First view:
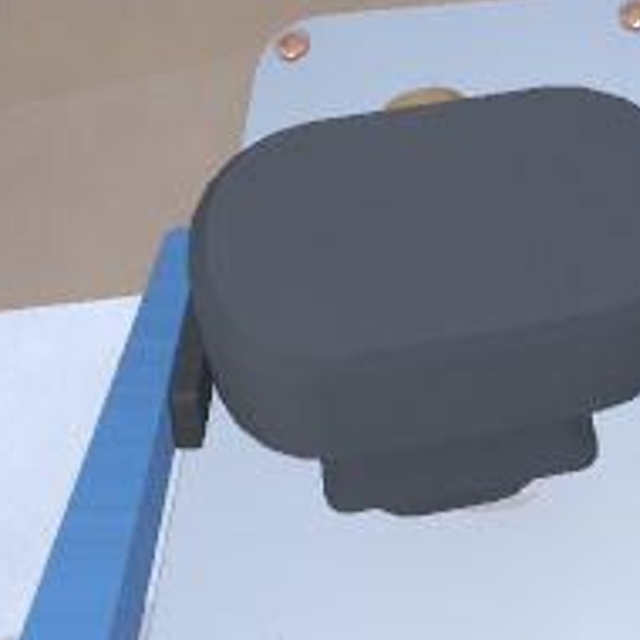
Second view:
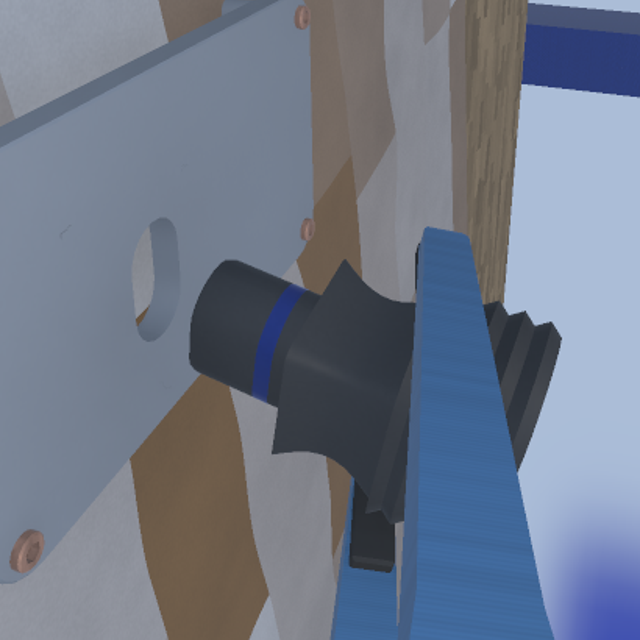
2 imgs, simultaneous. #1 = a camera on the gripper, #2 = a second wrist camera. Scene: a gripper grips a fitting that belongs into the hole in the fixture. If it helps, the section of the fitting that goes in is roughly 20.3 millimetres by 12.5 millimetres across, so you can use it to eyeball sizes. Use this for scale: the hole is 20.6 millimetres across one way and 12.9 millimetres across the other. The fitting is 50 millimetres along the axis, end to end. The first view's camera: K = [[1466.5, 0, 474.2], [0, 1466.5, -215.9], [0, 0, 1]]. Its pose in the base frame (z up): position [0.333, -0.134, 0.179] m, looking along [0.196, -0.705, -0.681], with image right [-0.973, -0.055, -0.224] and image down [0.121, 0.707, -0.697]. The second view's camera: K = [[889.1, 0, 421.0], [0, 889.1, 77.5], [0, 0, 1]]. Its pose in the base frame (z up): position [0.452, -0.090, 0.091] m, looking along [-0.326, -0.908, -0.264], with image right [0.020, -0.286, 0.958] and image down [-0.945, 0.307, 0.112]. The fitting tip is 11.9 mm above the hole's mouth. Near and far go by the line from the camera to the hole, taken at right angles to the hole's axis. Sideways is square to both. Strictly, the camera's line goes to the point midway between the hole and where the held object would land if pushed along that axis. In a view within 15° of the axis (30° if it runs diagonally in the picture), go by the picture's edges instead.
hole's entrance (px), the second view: (157, 279)
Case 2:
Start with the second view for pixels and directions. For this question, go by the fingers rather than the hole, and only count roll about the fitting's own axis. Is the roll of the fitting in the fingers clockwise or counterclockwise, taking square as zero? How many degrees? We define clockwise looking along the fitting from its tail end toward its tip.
10° counterclockwise
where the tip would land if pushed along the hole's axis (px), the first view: (473, 491)
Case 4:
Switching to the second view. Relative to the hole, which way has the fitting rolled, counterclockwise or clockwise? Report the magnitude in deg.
14° counterclockwise
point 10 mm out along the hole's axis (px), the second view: (213, 290)
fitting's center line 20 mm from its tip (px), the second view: (330, 365)
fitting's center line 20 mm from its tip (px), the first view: (448, 368)
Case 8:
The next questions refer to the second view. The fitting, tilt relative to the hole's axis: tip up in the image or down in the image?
up
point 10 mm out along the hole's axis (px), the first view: (446, 414)
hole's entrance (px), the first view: (467, 450)
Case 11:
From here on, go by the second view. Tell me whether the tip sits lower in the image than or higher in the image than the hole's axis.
lower
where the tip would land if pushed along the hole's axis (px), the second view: (142, 299)
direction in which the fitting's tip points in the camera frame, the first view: [-0.02, 0.70, 0.71]
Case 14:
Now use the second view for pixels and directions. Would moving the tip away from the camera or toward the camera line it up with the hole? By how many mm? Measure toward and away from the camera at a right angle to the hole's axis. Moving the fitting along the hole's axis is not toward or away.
3 mm away
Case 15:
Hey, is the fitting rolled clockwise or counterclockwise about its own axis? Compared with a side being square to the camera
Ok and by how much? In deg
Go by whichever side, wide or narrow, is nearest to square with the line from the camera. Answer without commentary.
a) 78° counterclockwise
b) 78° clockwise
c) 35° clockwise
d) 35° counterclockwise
c
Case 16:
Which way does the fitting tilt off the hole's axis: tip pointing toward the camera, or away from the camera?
toward
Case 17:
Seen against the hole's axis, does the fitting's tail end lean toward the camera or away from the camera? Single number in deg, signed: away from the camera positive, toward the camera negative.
+8
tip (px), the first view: (447, 449)
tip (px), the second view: (211, 313)
